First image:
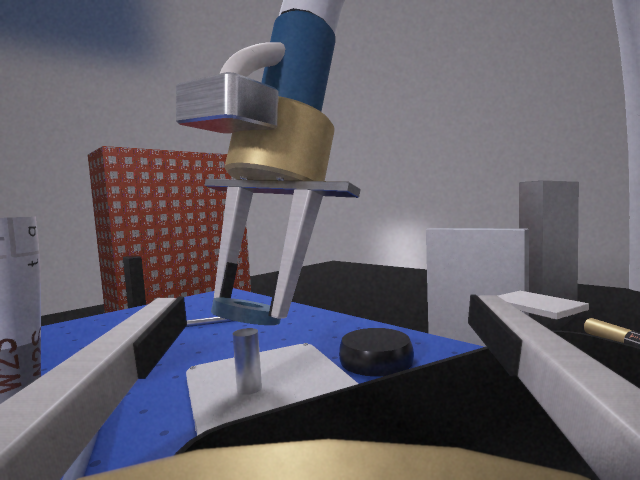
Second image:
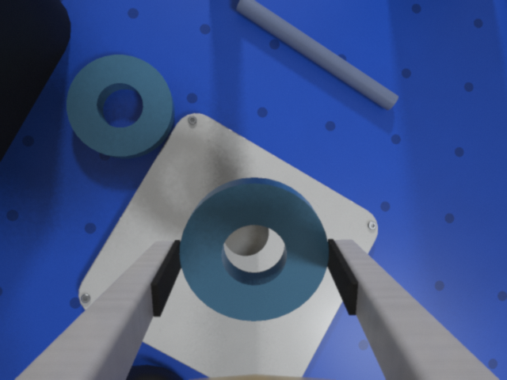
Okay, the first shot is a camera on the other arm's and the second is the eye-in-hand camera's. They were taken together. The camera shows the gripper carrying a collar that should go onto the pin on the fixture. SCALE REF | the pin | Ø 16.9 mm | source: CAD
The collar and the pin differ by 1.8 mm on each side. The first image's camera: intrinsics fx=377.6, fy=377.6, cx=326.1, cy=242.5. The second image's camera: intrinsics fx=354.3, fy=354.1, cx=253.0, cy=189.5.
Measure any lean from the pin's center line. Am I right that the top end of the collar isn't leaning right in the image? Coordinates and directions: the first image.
No
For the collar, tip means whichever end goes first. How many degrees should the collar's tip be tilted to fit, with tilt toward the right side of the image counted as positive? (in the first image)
16°
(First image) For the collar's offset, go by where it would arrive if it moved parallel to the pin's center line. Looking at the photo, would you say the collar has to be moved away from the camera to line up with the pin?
No
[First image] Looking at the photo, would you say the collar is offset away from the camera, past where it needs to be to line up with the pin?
Yes
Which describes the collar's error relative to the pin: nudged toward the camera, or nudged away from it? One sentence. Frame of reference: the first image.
It's nudged away from the camera.
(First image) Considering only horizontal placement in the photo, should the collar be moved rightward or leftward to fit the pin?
It should be moved leftward.
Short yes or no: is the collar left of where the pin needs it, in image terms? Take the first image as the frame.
No
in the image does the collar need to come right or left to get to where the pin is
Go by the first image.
left
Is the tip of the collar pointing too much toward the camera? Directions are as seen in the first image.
Yes
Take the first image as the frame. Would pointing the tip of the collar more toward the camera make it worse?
Yes
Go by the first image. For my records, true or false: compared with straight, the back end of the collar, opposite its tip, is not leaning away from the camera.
False
